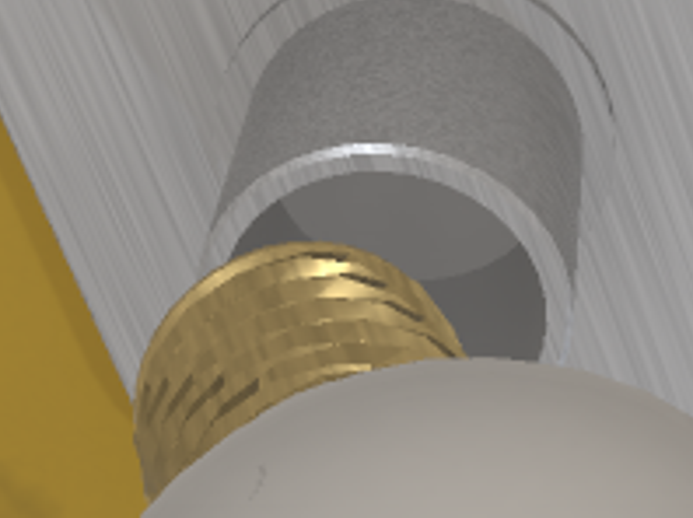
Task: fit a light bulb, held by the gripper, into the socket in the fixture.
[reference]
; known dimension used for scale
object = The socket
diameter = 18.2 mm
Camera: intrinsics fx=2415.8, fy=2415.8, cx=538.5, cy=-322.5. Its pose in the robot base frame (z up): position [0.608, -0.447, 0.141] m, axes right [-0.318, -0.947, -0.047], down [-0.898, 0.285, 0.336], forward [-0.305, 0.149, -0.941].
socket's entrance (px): [382, 314]
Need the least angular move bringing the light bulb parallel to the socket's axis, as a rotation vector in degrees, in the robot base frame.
[-21, -4, 0]
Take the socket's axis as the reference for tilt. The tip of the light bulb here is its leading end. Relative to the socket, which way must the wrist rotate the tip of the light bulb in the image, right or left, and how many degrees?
Right, 16 degrees
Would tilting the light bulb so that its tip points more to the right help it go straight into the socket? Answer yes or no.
yes
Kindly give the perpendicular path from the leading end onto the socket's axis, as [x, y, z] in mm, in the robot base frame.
[-3.7, -2.2, 0.0]
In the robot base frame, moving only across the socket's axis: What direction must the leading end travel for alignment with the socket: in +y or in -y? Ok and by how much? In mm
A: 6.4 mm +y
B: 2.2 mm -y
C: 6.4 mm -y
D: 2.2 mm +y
B
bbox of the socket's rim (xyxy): [219, 171, 546, 450]
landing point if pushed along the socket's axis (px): [322, 268]
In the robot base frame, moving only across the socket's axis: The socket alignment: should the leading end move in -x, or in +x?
-x
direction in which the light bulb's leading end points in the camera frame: [-0.27, -0.15, 0.95]
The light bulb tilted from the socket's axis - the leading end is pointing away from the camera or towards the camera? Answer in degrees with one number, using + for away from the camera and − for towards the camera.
14
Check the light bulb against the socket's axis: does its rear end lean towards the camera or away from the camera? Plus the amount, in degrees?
towards, 14°
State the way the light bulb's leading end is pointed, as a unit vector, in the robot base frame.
[-0.07, 0.36, -0.93]
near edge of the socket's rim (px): [412, 175]
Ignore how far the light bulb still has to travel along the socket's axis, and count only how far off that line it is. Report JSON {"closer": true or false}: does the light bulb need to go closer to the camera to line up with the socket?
{"closer": false}
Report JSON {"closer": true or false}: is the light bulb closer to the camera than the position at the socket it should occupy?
{"closer": true}
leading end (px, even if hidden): [293, 390]
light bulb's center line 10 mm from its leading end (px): [331, 483]
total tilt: 21°
